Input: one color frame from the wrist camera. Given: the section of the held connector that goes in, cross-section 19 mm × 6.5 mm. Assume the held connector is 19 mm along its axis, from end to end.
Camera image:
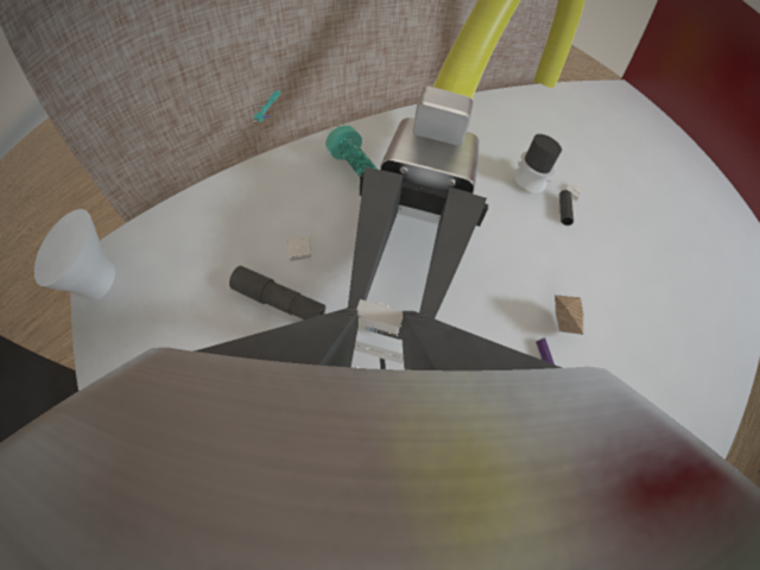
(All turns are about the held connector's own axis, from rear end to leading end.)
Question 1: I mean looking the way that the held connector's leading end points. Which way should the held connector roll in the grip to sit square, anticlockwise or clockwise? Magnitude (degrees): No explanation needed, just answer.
15.0 deg anticlockwise
